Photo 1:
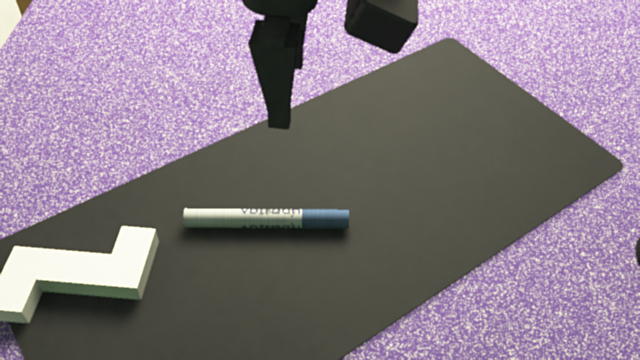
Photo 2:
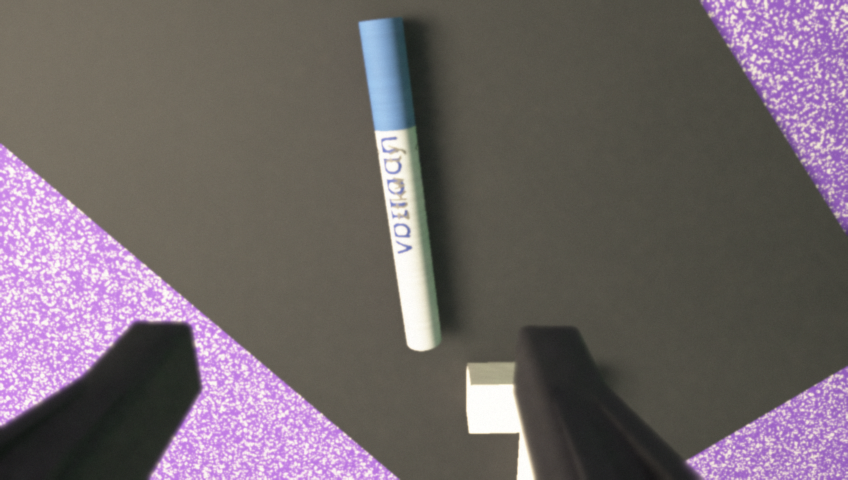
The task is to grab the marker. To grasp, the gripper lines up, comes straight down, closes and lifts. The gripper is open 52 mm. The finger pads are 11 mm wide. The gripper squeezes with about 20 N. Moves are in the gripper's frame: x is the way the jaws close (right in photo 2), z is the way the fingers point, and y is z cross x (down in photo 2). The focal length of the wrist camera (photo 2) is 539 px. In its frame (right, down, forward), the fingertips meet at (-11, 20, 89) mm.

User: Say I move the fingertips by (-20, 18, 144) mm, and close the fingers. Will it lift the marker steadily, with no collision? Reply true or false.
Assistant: false
